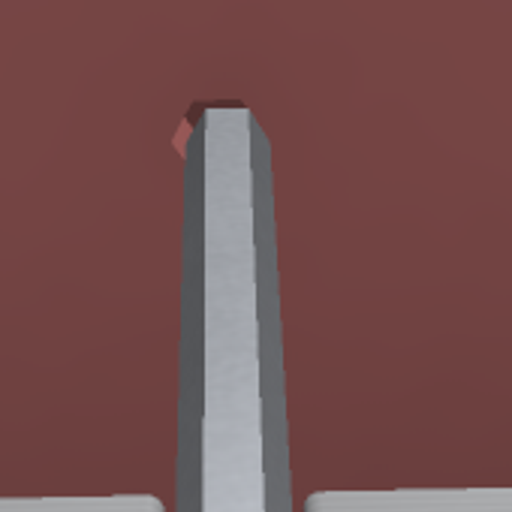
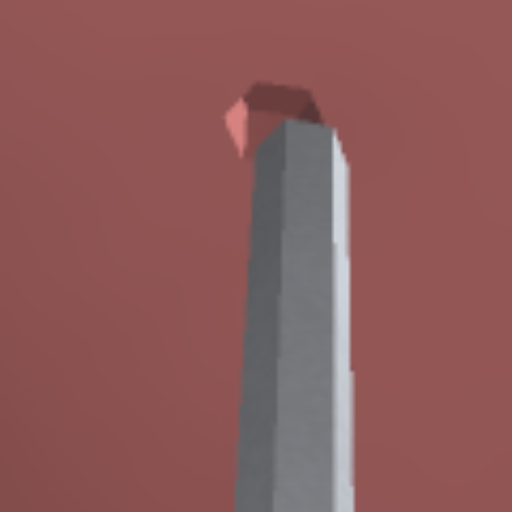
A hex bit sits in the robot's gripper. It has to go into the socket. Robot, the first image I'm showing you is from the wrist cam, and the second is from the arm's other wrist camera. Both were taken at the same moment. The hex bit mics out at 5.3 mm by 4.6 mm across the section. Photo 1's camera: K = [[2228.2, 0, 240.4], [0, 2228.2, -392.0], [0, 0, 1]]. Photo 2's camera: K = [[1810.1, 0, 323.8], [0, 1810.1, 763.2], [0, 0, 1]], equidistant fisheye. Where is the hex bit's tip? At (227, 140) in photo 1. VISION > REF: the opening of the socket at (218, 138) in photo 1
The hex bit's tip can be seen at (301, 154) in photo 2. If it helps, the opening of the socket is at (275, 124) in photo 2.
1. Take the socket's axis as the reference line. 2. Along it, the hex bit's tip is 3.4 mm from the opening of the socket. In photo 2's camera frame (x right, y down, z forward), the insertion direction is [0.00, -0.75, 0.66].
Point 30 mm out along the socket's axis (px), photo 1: (220, 390)
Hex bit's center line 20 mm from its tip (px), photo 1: (230, 300)
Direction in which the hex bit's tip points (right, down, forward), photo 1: [-0.01, -0.20, 0.98]
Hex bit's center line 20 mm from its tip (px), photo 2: (297, 356)
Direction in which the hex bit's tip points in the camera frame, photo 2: [0.00, -0.75, 0.66]
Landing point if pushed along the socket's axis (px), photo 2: (301, 126)
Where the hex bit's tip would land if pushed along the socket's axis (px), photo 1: (227, 117)
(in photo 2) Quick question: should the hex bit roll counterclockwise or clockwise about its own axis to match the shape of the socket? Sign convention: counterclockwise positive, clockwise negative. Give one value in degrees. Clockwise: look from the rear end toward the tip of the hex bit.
2.7
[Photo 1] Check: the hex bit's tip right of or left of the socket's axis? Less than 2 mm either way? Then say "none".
none
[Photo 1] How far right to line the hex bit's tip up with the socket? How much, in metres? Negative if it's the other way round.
-0.0006
